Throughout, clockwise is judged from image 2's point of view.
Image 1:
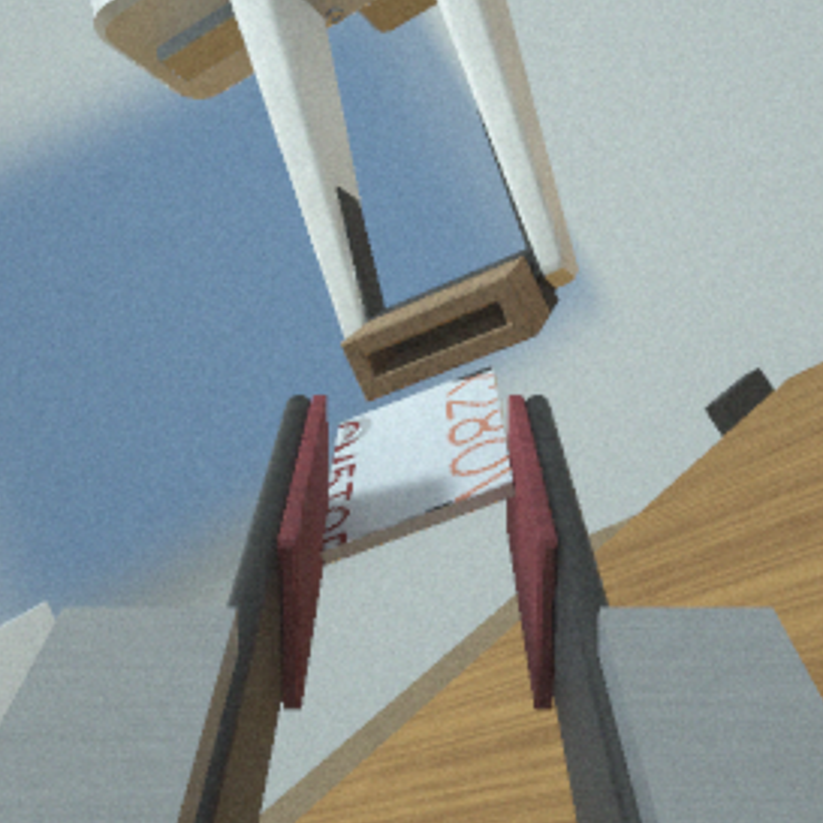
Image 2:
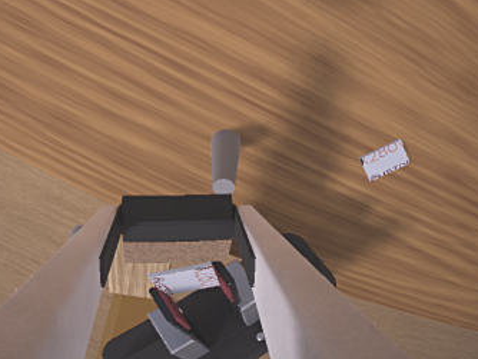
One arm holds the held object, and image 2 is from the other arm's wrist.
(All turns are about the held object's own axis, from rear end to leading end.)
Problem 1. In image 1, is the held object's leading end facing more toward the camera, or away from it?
Away
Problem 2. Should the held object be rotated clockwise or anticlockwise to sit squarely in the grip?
Anticlockwise
